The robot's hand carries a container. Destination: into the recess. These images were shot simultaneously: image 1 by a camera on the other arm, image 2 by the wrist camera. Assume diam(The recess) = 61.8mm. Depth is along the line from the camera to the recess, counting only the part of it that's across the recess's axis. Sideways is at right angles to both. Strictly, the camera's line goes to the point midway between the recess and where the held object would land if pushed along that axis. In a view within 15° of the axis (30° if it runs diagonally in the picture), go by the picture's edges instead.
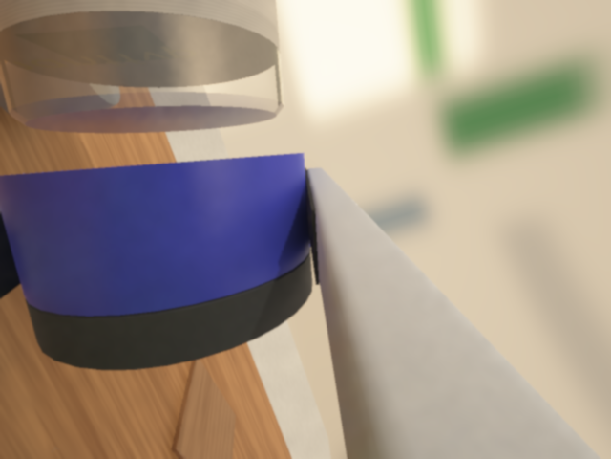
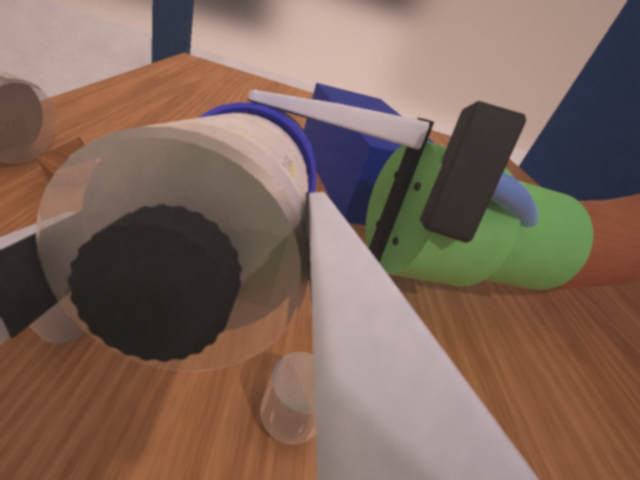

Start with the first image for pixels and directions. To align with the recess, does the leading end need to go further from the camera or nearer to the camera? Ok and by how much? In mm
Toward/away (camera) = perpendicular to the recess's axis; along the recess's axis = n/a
further, 0.3 mm

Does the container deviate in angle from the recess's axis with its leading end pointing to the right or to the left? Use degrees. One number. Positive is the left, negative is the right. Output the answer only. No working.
-0.1

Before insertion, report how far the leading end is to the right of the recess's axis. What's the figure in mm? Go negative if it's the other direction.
0.5

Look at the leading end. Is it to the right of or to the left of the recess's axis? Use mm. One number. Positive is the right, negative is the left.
0.5
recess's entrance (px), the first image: (169, 162)
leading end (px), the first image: (165, 122)
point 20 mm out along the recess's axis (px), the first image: (157, 80)
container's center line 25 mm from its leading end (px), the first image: (148, 12)
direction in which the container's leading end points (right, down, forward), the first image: [0.07, 0.97, 0.23]
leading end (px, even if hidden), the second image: (243, 181)
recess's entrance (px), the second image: (246, 178)
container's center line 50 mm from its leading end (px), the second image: (218, 212)
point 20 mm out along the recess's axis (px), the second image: (239, 187)
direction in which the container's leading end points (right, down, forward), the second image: [-0.02, -0.37, 0.93]
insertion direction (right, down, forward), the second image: [-0.02, -0.37, 0.93]
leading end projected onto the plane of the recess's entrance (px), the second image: (246, 177)
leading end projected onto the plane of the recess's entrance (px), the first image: (171, 162)
